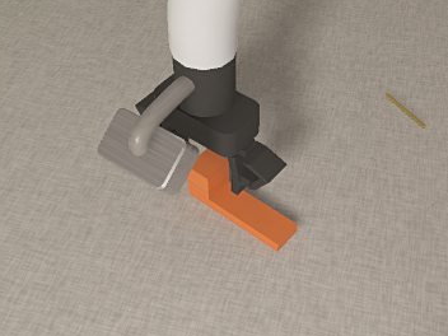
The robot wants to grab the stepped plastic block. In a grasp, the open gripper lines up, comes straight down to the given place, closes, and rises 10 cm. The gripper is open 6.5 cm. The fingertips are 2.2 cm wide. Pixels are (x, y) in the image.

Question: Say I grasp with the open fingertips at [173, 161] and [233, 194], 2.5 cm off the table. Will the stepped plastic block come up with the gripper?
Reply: Yes.
